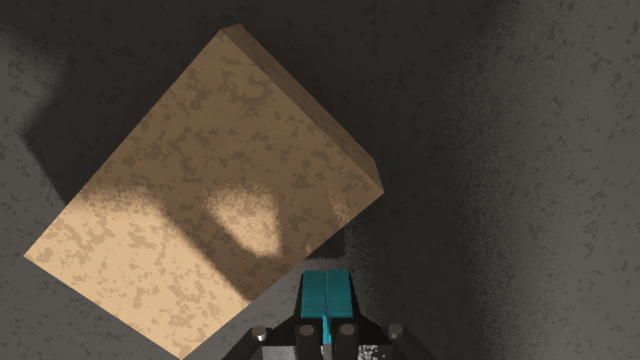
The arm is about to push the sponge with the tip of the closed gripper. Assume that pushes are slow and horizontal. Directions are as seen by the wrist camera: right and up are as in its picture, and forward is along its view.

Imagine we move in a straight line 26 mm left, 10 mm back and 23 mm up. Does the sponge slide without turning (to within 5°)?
Yes
